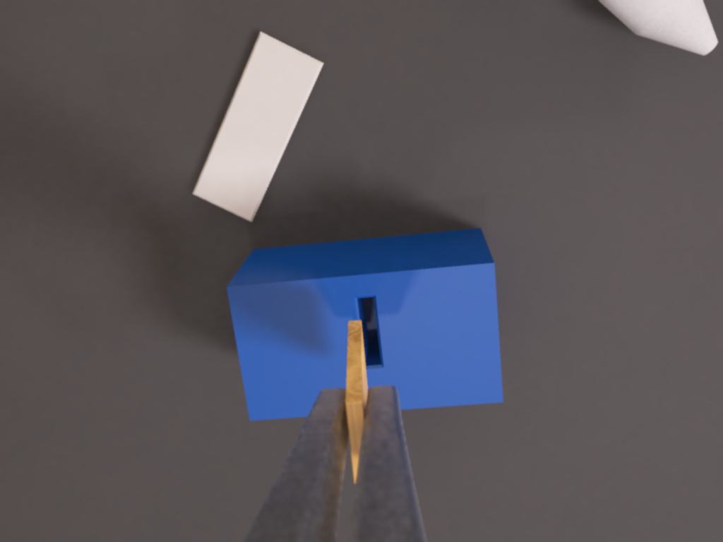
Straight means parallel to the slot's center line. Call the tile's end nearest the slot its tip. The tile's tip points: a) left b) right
a
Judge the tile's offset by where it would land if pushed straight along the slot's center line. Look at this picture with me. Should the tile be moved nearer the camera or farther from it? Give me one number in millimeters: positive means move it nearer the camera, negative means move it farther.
+1.8 mm
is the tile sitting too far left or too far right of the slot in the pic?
too far left
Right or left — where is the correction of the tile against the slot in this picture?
Right
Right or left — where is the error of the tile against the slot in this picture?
Left
